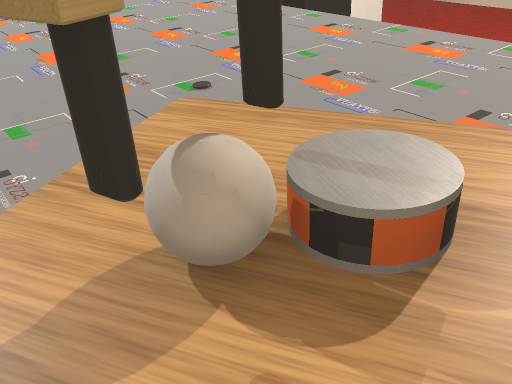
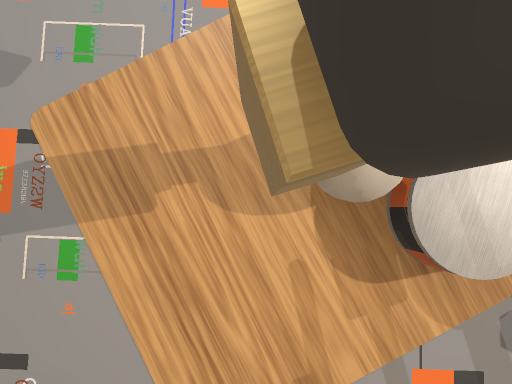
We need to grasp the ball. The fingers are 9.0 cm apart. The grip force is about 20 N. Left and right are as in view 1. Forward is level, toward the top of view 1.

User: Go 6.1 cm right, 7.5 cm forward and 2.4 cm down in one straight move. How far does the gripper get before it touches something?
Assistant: About 2.4 cm
